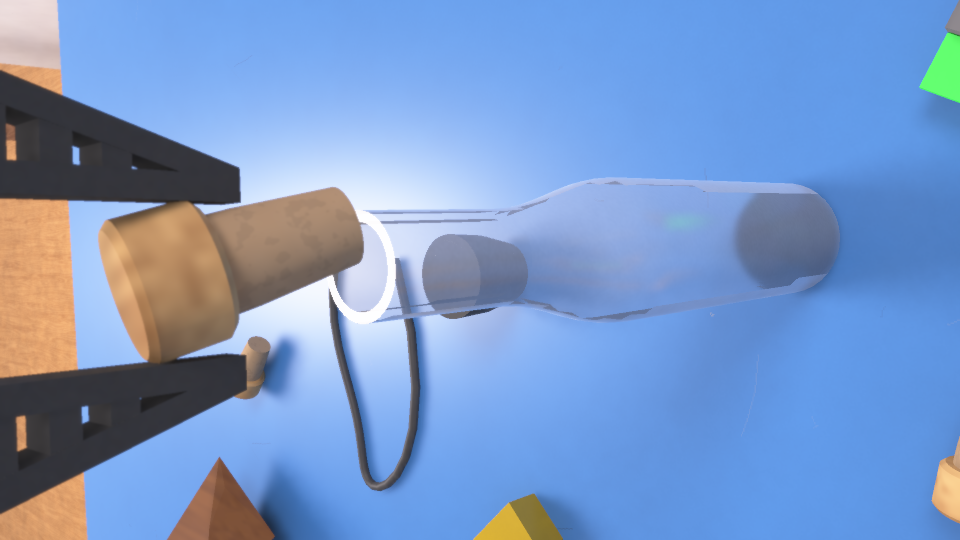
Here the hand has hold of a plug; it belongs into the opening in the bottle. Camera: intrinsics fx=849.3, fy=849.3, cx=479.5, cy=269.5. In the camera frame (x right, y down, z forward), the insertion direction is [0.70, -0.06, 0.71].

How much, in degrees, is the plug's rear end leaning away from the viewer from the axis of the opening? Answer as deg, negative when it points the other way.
13.2

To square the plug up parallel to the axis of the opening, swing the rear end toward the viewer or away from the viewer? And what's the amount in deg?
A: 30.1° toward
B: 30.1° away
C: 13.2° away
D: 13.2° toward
D

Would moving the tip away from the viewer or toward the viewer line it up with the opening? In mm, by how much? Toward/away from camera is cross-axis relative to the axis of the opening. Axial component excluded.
Away, 8 mm

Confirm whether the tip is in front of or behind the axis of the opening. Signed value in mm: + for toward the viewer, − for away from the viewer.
8

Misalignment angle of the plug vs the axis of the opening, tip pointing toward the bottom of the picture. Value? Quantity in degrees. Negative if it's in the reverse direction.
-14.6
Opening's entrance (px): (359, 267)
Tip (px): (343, 226)
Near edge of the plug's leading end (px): (361, 226)
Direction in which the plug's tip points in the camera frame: [0.81, -0.31, 0.50]
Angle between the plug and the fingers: 23.3°
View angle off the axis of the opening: 53.0°
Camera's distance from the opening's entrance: 12.8 cm
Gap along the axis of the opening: 8 mm
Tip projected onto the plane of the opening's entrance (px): (390, 224)
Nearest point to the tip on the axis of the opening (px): (312, 270)
